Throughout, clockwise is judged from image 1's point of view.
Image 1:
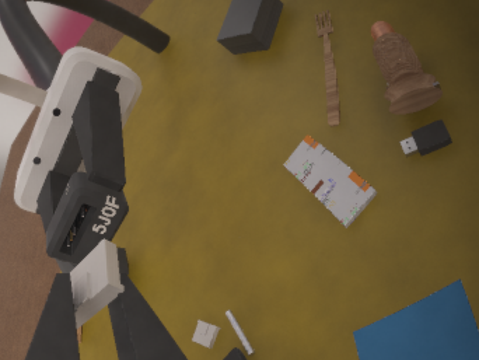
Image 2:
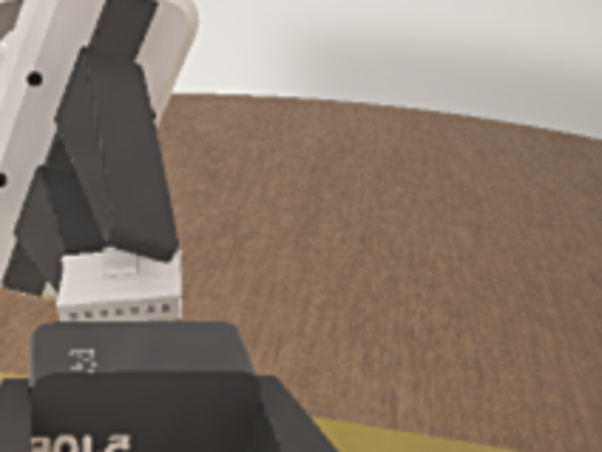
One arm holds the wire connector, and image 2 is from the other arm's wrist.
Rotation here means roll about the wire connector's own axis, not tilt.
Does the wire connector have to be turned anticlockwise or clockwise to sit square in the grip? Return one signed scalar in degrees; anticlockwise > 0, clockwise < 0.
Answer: 29
